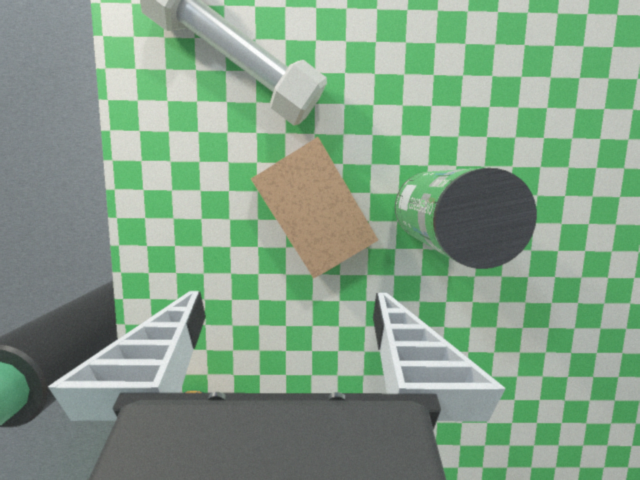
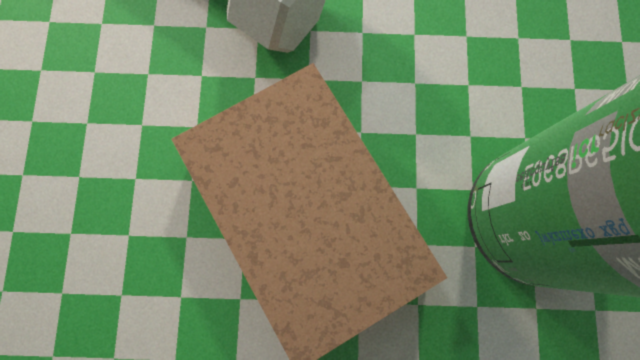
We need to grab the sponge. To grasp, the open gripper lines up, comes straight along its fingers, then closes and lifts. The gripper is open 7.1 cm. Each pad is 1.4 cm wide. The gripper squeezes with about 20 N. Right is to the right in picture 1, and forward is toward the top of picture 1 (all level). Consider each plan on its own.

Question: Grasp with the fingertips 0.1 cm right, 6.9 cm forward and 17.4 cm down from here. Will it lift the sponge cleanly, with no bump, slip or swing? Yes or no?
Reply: No

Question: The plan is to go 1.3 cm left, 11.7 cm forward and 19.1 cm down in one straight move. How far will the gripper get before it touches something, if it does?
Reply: All the way

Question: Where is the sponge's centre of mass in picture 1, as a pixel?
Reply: (315, 208)

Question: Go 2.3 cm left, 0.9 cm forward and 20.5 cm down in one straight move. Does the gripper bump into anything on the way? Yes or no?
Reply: Yes

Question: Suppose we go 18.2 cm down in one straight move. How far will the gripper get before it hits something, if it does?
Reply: About 17.8 cm

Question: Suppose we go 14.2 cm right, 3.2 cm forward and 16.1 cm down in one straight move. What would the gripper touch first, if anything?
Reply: The can
